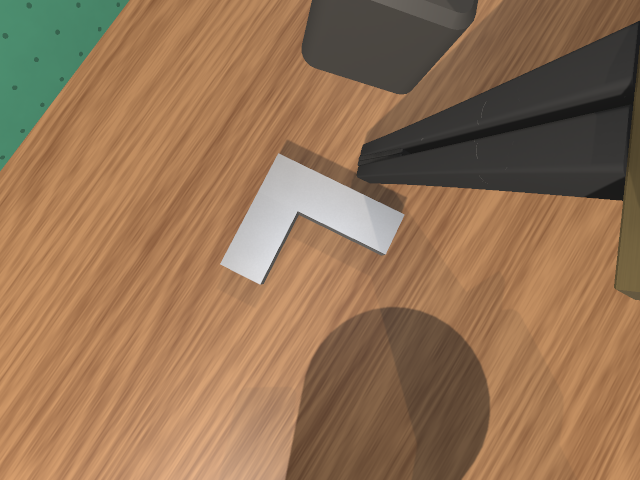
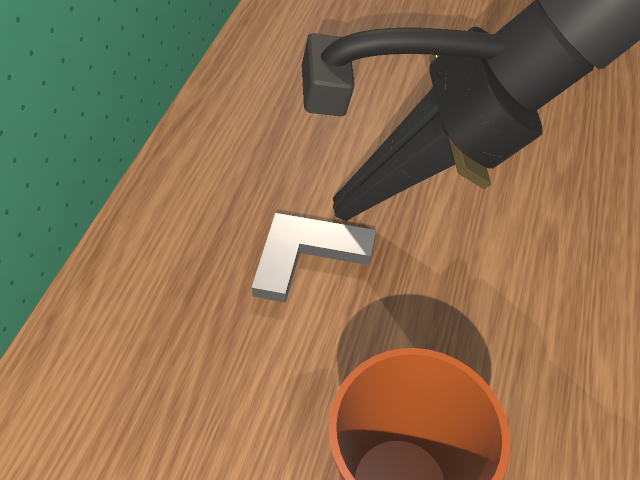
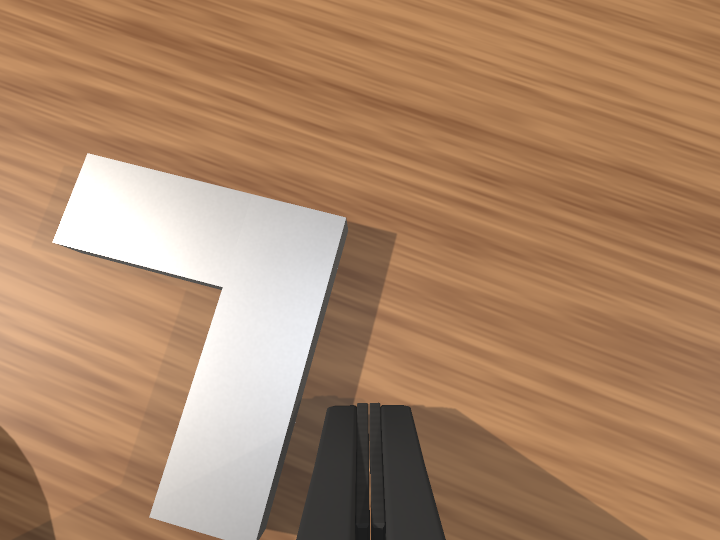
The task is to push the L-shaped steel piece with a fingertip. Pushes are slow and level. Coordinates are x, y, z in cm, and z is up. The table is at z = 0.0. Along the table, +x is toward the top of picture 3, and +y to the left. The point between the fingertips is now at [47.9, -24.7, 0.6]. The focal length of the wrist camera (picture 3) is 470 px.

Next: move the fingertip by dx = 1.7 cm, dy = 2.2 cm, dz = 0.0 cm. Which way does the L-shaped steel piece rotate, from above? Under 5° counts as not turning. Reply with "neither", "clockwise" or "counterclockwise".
neither

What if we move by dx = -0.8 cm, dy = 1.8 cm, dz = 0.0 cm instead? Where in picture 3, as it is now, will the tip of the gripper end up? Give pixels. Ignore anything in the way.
[284, 456]

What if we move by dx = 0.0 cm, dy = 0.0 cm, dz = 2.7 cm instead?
[367, 440]

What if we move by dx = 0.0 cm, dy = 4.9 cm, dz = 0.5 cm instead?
[138, 421]
